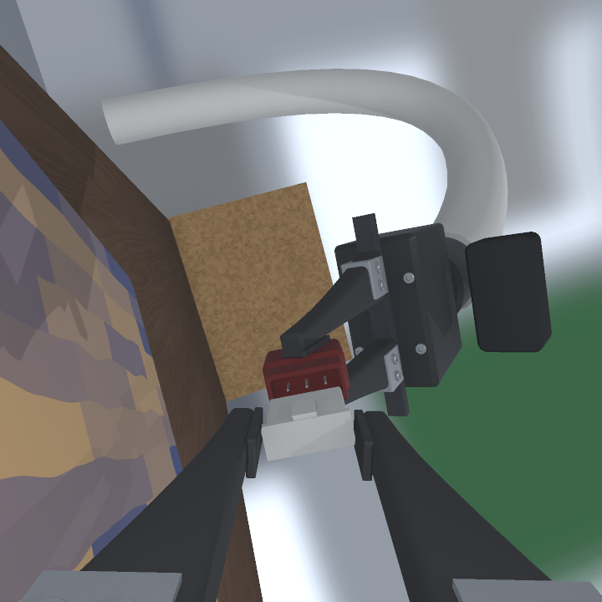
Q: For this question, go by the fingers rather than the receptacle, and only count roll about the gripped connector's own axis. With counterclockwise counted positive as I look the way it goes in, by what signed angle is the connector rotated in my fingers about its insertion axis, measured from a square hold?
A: 13°

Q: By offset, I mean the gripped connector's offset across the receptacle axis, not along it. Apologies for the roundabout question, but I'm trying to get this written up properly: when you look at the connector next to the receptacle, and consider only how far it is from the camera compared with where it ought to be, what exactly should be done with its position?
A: Move it closer to the camera

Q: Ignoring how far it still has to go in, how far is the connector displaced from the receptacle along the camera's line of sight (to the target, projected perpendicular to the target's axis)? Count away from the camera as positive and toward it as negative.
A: +2.4 mm
